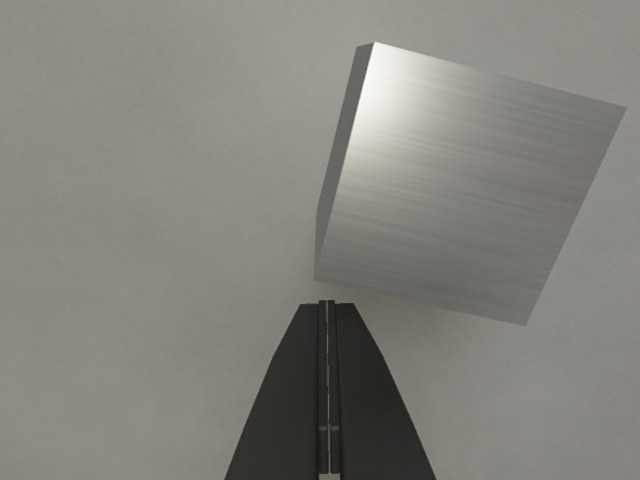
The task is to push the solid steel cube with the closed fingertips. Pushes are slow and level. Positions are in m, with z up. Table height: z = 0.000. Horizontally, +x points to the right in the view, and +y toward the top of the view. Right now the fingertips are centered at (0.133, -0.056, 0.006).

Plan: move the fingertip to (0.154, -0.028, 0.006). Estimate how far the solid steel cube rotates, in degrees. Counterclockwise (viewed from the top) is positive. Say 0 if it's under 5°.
18

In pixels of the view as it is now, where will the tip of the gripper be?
(420, 217)
